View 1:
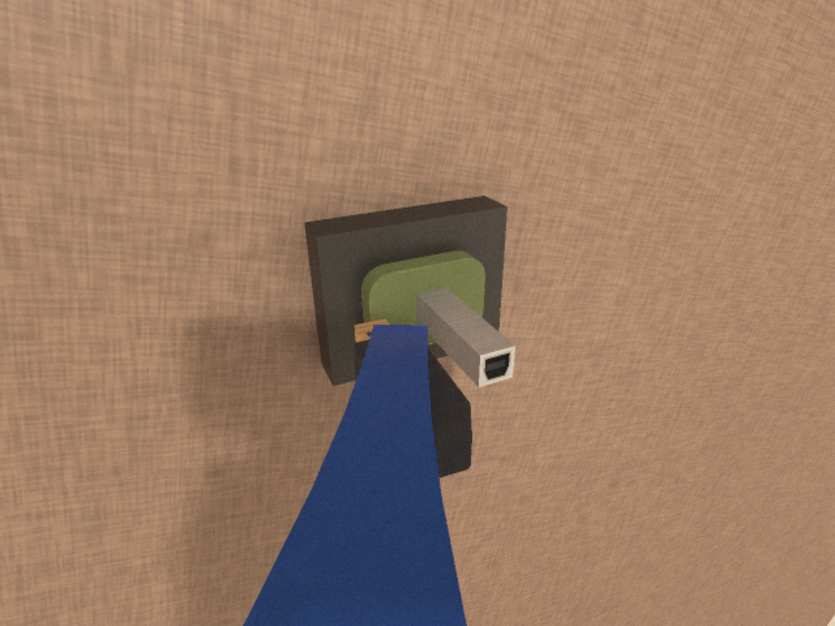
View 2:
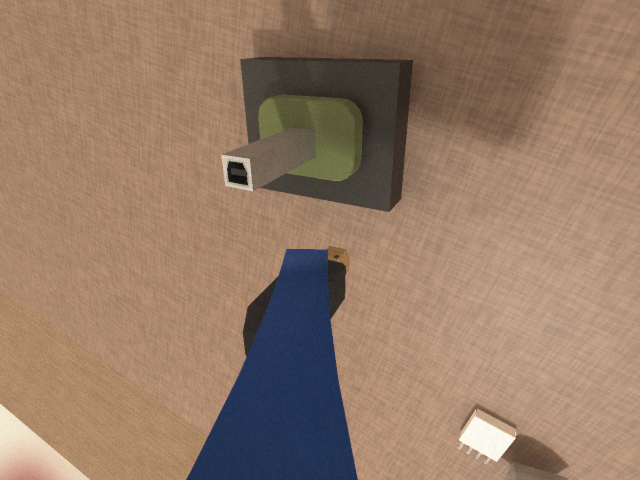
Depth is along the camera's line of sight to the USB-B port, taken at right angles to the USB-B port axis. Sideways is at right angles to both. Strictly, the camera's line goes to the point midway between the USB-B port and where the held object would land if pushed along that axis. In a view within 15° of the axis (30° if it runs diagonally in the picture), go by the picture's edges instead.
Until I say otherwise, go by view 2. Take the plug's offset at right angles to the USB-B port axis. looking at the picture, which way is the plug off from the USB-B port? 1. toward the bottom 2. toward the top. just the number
1

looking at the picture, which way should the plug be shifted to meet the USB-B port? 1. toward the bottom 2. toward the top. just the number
2

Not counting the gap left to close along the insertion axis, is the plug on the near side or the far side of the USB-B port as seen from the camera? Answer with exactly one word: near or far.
near

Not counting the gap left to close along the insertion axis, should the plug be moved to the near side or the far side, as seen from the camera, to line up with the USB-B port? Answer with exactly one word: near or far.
far
